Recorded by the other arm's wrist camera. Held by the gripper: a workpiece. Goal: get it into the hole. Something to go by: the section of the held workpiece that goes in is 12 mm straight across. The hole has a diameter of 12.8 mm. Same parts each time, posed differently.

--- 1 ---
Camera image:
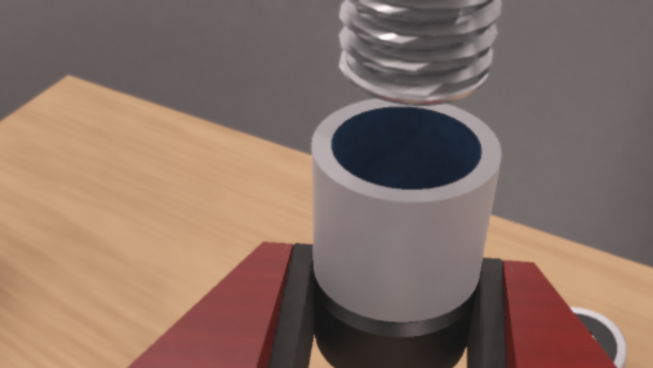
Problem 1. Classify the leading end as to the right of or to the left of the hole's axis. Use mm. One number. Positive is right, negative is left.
+0.1
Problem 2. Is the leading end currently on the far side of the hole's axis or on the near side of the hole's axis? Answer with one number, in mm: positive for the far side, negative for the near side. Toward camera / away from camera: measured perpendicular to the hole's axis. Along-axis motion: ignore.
-0.1
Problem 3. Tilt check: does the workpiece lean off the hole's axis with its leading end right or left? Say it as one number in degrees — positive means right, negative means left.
0
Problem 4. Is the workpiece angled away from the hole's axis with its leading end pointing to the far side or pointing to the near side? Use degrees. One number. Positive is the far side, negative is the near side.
0
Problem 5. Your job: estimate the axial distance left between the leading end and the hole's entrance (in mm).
6.8 mm

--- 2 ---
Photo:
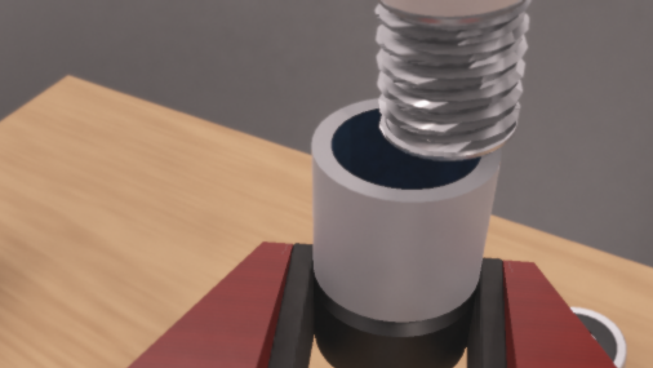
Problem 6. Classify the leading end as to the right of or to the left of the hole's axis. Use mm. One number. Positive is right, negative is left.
+3.4
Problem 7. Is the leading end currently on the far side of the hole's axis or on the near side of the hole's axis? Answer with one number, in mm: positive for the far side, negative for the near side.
+2.6
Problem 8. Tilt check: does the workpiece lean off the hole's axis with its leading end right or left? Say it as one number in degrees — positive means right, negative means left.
+5
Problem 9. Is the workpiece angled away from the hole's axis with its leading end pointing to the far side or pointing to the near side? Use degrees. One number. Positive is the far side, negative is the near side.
0
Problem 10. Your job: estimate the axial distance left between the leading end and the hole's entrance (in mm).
0.6 mm

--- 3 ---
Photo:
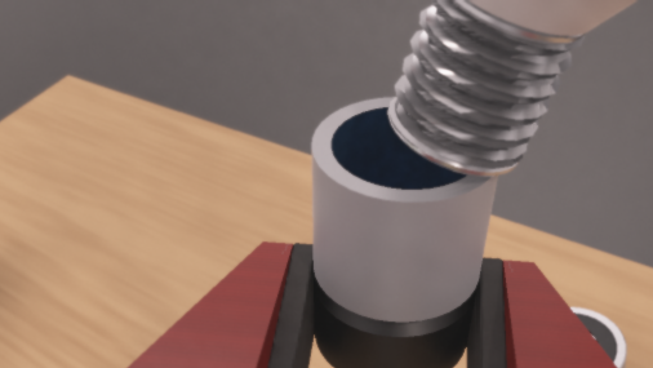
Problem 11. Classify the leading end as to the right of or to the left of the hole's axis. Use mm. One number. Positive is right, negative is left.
+3.8
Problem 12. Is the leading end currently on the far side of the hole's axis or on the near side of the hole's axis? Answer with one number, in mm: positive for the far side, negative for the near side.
-0.6
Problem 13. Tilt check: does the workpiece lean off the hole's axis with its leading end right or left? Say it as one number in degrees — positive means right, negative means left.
-15
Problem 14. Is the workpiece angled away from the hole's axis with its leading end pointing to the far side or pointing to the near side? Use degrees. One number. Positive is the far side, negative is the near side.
-3
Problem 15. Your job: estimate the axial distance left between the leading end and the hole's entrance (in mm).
1.6 mm

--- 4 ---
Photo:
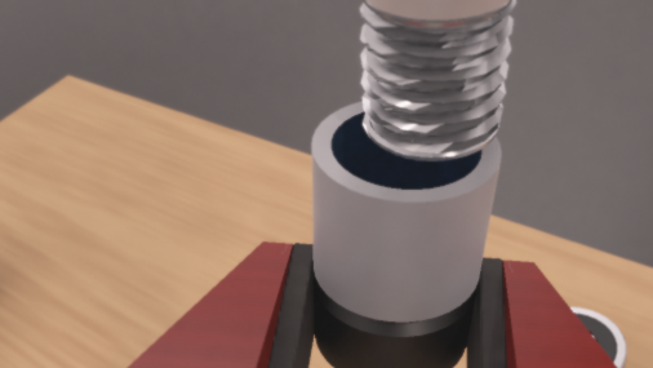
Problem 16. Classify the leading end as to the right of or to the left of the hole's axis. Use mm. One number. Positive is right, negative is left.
+2.0
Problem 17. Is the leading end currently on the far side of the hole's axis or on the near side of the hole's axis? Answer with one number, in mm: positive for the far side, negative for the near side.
+2.7
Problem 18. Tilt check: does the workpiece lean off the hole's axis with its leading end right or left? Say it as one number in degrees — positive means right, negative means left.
+3
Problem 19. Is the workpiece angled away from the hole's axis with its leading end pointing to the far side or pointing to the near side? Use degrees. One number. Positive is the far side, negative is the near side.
+1
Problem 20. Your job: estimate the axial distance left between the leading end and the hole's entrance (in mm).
0.5 mm

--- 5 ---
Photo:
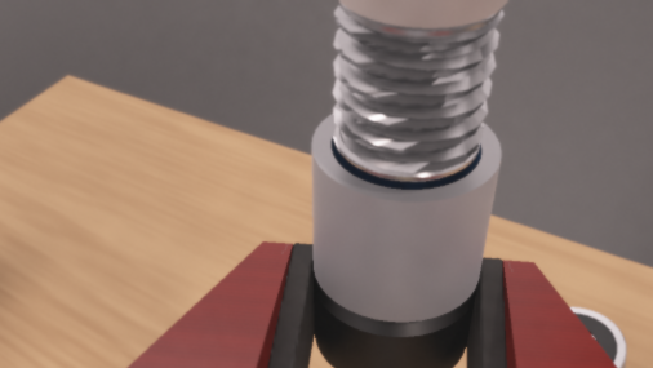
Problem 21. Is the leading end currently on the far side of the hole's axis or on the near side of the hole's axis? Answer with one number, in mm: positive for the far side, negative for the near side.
-3.0
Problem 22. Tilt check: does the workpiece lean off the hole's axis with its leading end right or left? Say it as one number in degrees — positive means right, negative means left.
0
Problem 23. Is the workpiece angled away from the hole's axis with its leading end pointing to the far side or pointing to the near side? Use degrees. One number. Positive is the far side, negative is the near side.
0
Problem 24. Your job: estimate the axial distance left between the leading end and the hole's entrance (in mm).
2.2 mm

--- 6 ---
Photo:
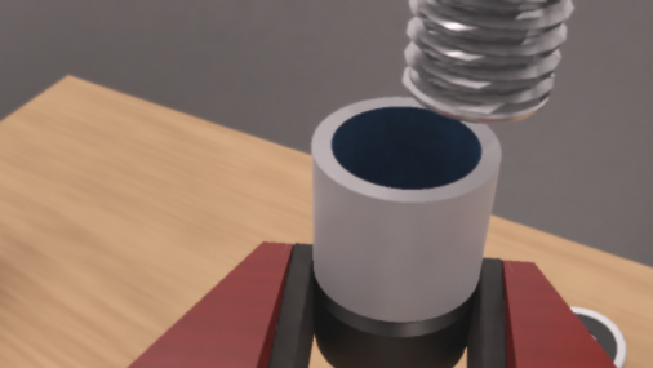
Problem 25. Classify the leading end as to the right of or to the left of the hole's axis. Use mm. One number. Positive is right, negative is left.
+5.1
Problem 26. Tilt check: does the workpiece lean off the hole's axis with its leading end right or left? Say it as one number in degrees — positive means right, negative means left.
-1
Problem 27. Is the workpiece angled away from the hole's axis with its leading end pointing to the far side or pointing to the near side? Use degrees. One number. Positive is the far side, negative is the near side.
-2
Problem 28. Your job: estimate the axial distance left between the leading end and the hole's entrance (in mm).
5.3 mm

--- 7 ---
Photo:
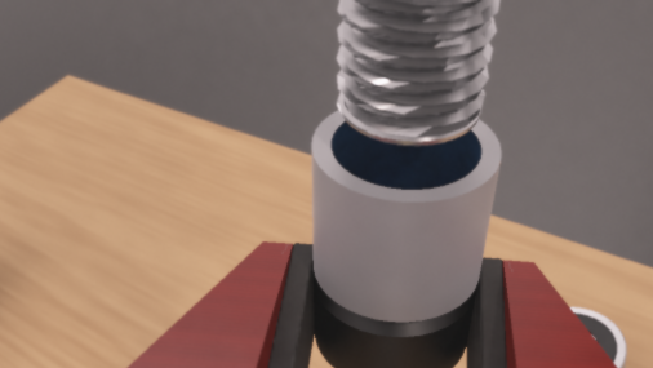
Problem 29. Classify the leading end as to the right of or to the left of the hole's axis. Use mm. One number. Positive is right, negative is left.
0.0
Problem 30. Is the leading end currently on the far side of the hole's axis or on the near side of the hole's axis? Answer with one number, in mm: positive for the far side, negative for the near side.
0.0
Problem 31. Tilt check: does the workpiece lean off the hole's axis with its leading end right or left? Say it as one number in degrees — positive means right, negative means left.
0
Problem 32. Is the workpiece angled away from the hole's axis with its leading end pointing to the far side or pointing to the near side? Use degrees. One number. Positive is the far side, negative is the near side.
0
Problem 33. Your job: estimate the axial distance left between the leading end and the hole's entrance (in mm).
3.3 mm
